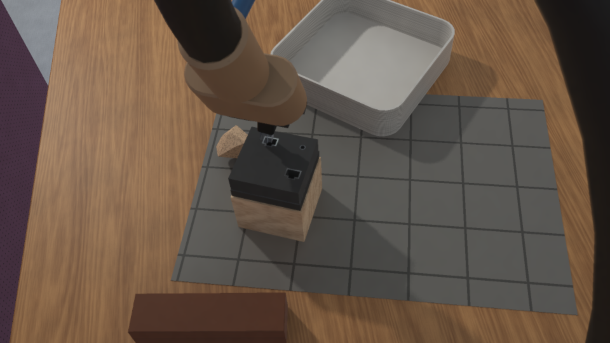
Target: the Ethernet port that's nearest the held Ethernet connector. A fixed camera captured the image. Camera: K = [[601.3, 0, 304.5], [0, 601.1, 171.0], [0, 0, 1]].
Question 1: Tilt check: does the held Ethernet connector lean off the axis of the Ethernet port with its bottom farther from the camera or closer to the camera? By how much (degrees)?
3.0 degrees farther
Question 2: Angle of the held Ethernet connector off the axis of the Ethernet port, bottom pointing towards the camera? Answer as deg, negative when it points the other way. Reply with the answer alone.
-3.0
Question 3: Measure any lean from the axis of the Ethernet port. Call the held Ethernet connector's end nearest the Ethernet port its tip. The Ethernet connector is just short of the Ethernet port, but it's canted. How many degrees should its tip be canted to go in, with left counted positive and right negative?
-6.7°
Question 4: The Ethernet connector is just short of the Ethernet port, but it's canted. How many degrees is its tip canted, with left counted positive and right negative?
+6.7°
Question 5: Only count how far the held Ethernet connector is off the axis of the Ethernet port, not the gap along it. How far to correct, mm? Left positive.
-3.1 mm
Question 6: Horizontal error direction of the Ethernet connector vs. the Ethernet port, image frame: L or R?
L
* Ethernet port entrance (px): (270, 141)
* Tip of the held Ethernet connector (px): (266, 138)
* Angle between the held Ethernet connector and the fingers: 25.1 degrees
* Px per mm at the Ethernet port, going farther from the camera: 0.8
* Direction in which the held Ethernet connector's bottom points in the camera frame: [-0.07, 0.57, 0.82]
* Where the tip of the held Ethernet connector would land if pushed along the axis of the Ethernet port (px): (267, 141)
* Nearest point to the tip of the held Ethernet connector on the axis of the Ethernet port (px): (269, 138)
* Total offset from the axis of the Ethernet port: 3.1 mm
